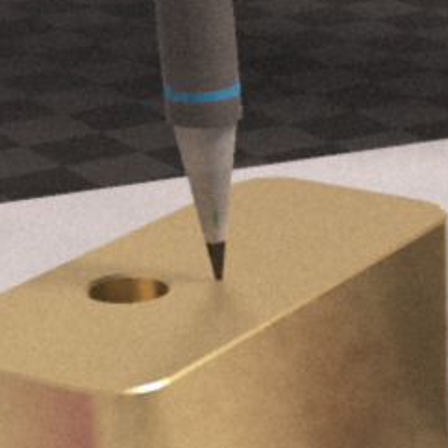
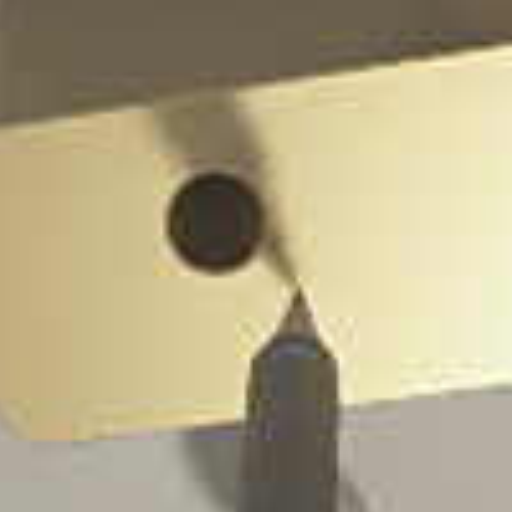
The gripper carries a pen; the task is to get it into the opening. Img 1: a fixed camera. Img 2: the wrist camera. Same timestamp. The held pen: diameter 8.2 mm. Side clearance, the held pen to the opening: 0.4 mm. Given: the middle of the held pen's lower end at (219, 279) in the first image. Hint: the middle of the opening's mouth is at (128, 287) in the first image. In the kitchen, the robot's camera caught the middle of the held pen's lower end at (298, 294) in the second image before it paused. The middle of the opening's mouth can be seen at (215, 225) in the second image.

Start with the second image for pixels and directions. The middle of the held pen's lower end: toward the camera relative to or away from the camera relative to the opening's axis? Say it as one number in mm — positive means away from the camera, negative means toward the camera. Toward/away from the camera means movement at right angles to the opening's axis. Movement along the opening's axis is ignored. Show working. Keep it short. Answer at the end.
The second image: leading end at (298, 294), opening at (215, 225)
The first image: leading end at (219, 279), opening at (128, 287)
Let g be the gap along the axis, d the offset away from the second image's camera, and s the offset to the right in the second image
s ≈ 8.3 mm
In the second image it looks 5.1 mm out along the axis: 0.39 g + 0.92 d - 0.04 s = 5.1
In the first image it looks 0.4 mm out along the axis: 0.94 g - 0.27 d + 0.22 s = 0.4
Solving: g = 0.2 mm, d = 5.8 mm
Final answer: 5.8

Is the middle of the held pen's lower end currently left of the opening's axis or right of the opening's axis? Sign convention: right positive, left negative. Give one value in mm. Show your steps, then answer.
Leading end at (298, 294), opening at (215, 225)
Gap along the axis ≈ 0.2 mm
Pushed straight in, it lands at (298, 293)
Its miss has a component of 88.3 px right
Scale that way ≈ 10.62 px/mm
Offset = 88.3 / 10.62 = 8.3 mm
Final answer: 8.3

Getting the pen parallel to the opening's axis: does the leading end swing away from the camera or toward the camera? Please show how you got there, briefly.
If it were straight, the pen would be seen about 24° from end-on
It's seen about 22° from end-on
Its rear end leans 24 - 22 = 2° toward the camera, so its leading end points away from the camera
Final answer: Toward
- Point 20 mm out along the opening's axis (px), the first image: (115, 116)
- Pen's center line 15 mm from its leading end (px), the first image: (207, 151)
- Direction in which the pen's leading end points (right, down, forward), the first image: [0.02, 0.93, 0.37]
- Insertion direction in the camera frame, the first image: [-0.02, 0.92, 0.39]
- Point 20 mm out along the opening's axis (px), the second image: (204, 321)
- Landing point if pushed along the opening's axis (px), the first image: (219, 280)
